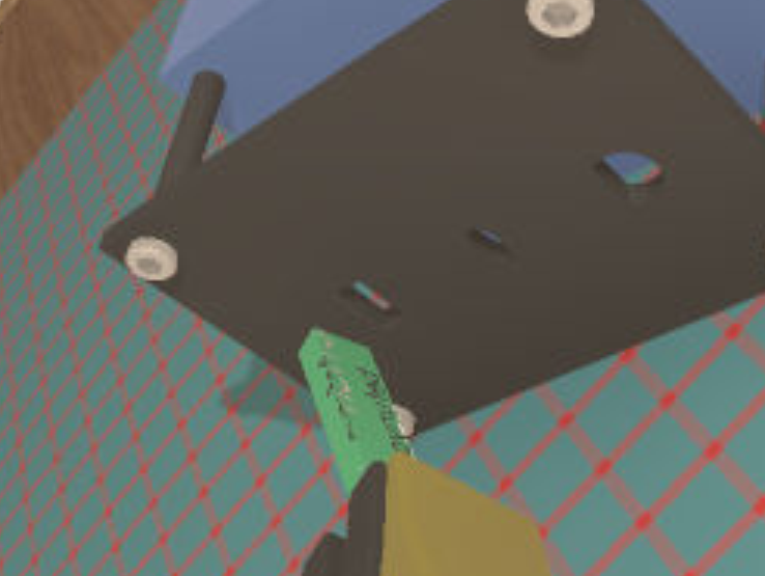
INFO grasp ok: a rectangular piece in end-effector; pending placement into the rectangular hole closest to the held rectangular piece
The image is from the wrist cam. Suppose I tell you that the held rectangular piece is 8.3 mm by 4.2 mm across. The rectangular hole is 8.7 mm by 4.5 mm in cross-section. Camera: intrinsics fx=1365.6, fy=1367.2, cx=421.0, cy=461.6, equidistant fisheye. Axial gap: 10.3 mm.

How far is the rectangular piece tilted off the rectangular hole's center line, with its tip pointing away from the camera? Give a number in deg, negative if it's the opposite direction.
24
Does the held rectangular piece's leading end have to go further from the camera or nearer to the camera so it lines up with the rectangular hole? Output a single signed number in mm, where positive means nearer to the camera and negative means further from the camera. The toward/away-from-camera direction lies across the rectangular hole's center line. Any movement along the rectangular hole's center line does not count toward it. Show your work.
Tip at x=333, y=350, rectangular hole at x=370, y=306
Gap along the axis ≈ 10.3 mm
Pushed straight in, it lands at x=346, y=288
Its miss has a component of 13.2 px nearer to the camera
Scale that way ≈ 4.58 px/mm
Offset = 13.2 / 4.58 = 2.9 mm
Final answer: -2.9
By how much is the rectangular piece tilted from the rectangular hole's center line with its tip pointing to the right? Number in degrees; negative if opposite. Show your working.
Tip at x=333, y=350
20 mm back along its center line: x=369, y=442
If it were straight, that would be at x=306, y=483
The difference has a component of 53.2 px to the right
At about 8.43 px/mm, that's 53.2 / 8.43 = 6.3 mm
Its rear end leans asin(6.3 / 20) = 18° that way, so its tip points to the left
Final answer: -18
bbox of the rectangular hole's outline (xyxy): [335, 283, 404, 328]
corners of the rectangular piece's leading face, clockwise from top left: x=313, y=327, x=368, y=348, x=352, y=373, x=297, y=353
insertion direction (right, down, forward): [0.13, -0.84, 0.52]
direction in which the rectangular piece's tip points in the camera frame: [-0.26, -0.60, 0.76]
